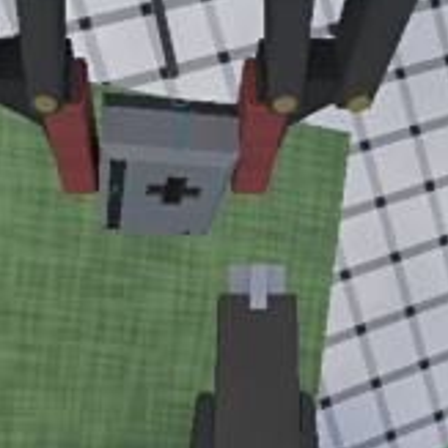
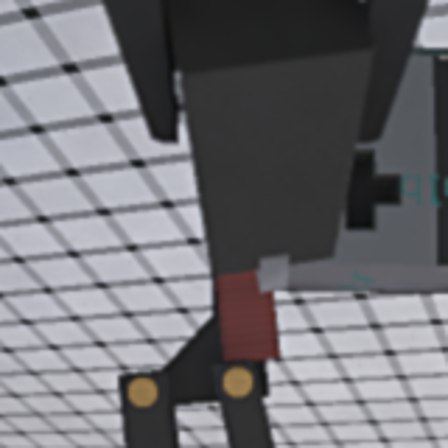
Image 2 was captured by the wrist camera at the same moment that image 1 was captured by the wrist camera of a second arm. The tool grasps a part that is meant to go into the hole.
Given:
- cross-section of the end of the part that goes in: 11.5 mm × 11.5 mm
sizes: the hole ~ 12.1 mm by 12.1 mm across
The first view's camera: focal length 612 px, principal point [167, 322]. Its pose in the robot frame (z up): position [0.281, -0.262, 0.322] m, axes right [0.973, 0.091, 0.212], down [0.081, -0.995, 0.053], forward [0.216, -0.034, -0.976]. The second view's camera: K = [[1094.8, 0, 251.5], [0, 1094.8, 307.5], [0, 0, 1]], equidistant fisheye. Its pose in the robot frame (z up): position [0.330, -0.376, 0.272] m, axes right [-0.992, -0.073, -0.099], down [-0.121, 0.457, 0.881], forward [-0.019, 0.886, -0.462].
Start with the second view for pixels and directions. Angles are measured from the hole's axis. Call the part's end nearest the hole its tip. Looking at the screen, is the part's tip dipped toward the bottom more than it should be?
Yes

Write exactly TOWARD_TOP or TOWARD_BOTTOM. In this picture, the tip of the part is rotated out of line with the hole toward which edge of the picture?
TOWARD_BOTTOM

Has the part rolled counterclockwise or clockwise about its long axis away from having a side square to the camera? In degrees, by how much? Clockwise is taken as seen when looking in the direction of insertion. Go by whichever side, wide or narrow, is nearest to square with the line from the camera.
counterclockwise, 10°

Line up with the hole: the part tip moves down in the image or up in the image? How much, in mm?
up, 14.5 mm

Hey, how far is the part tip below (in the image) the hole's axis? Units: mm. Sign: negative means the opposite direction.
14.5

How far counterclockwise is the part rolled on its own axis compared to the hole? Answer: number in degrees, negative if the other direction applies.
10

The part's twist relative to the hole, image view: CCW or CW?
CCW

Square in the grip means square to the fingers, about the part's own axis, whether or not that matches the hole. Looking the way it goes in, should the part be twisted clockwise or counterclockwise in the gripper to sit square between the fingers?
It should be twisted clockwise in the gripper.

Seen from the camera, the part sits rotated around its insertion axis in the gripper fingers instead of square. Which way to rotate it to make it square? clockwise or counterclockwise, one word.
clockwise
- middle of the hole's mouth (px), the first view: [173, 191]
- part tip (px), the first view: [256, 265]
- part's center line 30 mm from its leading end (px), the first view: [254, 405]
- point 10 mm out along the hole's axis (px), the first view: [173, 228]
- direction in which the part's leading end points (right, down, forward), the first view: [0.01, -1.00, -0.04]
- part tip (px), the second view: [266, 253]
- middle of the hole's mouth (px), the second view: [359, 189]
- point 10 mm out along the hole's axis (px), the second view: [368, 174]
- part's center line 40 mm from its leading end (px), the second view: [266, 57]
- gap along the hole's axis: 25.1 mm
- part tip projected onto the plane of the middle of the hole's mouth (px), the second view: [258, 280]
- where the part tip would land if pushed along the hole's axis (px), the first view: [252, 163]
